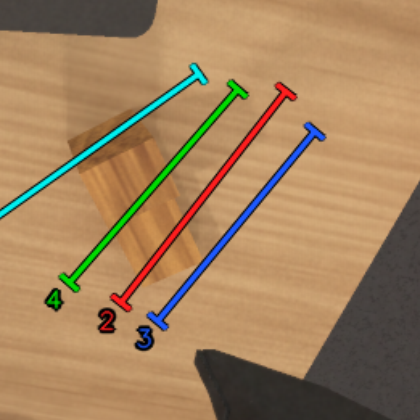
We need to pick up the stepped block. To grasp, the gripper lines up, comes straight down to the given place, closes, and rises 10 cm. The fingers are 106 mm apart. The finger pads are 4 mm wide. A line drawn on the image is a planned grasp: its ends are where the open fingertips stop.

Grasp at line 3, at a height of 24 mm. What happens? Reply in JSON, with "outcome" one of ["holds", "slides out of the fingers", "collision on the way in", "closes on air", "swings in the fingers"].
{"outcome": "closes on air"}
